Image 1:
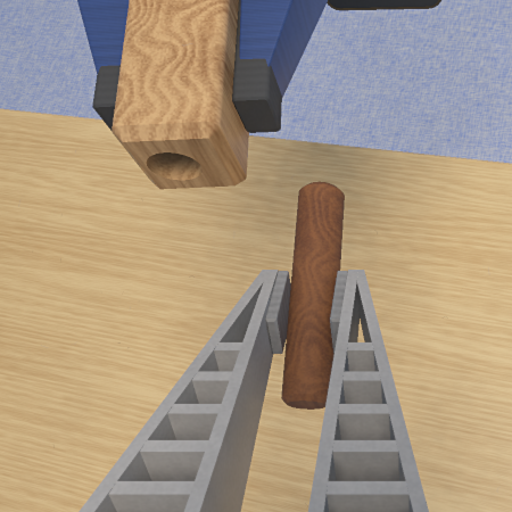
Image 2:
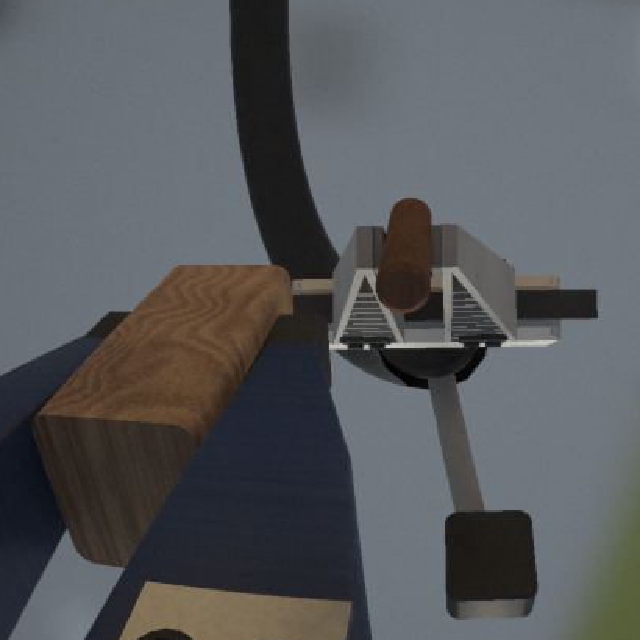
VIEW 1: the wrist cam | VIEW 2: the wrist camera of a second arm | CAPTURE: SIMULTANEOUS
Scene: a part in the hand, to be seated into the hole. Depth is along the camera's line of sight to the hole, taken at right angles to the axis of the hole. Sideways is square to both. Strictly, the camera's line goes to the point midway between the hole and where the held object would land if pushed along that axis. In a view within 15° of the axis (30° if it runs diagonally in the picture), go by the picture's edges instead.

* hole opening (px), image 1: (174, 166)
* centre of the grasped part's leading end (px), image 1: (322, 190)
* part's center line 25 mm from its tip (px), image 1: (314, 290)
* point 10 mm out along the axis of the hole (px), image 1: (170, 205)
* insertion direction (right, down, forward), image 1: [-0.03, -0.94, 0.33]
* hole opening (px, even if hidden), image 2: (228, 320)
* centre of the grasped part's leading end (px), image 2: (402, 289)
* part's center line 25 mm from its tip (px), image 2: (407, 248)
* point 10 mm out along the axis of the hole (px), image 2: (243, 299)
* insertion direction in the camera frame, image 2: [-0.02, 0.44, -0.90]
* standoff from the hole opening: 5 mm
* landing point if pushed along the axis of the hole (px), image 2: (400, 300)
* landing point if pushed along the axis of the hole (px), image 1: (322, 171)
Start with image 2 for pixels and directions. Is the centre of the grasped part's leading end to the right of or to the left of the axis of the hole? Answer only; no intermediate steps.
right
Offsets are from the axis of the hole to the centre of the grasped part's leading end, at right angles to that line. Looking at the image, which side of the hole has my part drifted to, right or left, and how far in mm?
Right, 27 mm
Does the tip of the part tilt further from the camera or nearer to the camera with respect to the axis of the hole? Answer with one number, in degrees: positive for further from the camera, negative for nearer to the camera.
-2
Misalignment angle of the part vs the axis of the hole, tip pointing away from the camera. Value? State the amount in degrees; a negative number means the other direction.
-2
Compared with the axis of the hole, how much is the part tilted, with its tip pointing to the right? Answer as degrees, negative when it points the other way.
+2
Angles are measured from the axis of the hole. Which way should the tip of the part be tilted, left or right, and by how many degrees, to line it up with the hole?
Left, 2 degrees
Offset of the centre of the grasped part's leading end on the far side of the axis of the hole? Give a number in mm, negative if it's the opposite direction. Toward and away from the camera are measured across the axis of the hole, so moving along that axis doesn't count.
-19
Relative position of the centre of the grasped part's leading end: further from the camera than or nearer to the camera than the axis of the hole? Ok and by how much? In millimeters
19 mm nearer
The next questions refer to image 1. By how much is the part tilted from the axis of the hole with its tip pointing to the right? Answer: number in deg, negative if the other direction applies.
+3
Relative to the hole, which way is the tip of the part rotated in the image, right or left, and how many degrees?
Right, 3 degrees
